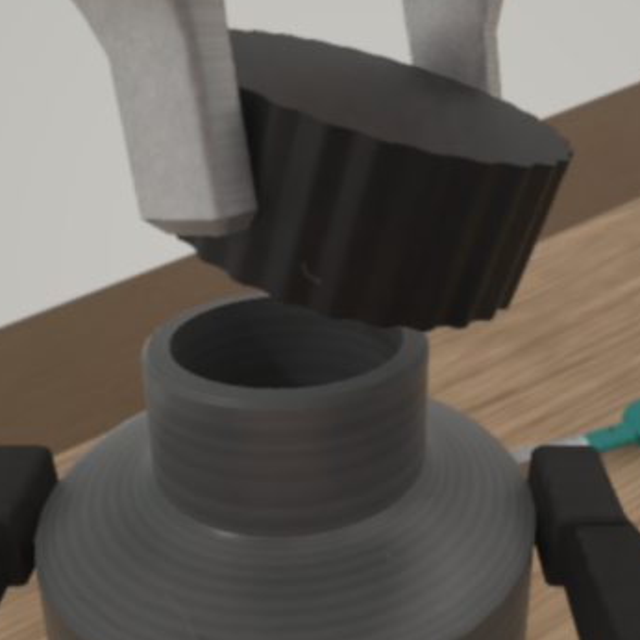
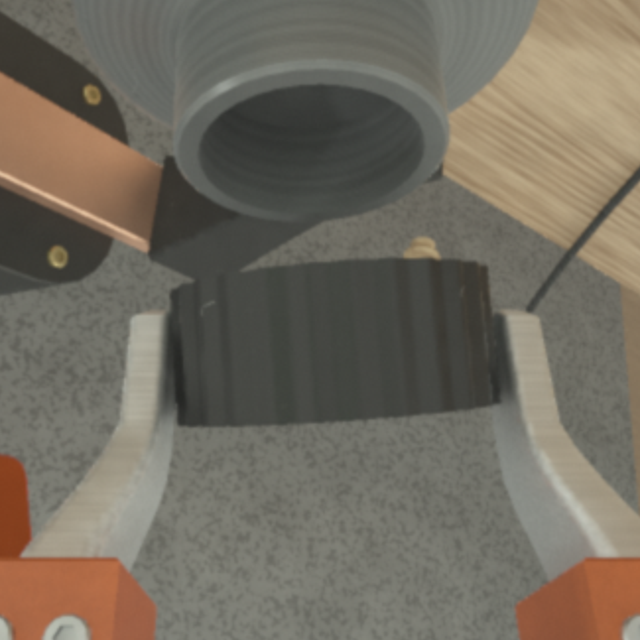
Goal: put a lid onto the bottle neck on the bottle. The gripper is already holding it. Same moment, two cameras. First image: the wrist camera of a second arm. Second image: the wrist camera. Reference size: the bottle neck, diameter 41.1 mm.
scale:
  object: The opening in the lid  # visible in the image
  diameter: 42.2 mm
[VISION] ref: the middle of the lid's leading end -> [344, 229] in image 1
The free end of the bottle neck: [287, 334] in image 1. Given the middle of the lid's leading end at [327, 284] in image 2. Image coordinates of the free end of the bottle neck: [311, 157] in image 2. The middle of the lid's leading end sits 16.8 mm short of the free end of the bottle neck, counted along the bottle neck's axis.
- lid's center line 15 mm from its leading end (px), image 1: [374, 122]
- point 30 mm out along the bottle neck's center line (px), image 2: [319, 346]
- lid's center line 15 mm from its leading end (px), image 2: [334, 383]
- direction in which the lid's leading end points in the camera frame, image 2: [-0.07, -0.99, 0.09]
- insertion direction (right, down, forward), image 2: [-0.02, -0.92, 0.38]
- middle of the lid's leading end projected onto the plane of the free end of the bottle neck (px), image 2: [322, 189]
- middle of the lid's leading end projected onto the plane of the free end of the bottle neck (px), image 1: [344, 345]

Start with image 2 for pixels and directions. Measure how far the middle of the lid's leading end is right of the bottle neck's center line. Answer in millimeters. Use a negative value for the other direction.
1.5

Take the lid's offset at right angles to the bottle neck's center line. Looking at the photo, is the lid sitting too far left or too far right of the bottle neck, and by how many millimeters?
Too far right, 1.5 mm

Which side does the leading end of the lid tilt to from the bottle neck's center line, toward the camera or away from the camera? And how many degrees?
toward, 17 degrees

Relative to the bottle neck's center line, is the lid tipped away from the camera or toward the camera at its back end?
away

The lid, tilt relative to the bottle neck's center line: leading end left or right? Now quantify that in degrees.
left, 2 degrees

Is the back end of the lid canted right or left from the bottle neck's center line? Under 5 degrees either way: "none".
none

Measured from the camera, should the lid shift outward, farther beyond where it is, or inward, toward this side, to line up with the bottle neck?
Inward

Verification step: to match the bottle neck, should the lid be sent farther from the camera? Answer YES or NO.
NO

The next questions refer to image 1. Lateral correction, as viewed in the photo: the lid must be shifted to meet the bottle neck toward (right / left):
Left

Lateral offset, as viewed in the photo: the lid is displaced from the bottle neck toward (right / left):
Right
